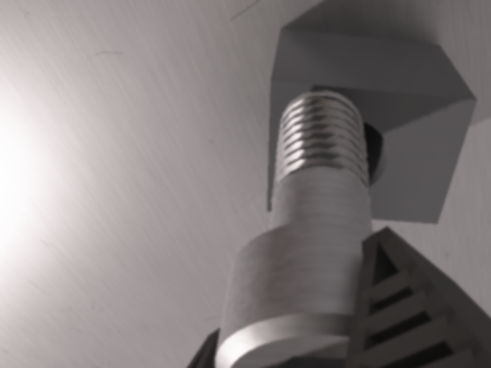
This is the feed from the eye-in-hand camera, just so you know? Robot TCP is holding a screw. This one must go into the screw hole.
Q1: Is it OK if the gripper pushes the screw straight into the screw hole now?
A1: Not yet. Swing the screw's tail end 9° closer to the camera, pivoting on its leading end. Shift the screw 4 mm right and 8 mm farther from the camera. Then guide it straight in.

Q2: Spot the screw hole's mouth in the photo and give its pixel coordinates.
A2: [346, 158]

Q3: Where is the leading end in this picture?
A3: [321, 126]

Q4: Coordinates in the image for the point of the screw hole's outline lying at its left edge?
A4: [305, 162]

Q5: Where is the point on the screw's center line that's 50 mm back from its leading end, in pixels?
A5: [320, 366]

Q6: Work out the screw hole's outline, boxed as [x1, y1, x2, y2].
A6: [304, 119, 388, 193]

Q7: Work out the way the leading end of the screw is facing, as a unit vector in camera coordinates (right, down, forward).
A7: [0.00, -0.76, 0.66]

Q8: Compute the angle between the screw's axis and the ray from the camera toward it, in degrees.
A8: 34°

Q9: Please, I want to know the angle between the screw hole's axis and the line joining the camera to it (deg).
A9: 29°

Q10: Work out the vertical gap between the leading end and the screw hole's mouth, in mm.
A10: 2 mm

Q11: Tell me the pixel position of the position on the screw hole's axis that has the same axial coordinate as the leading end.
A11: [347, 164]

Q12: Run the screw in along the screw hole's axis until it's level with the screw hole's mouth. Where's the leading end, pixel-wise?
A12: [321, 121]

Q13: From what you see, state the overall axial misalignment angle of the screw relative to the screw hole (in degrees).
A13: 9°
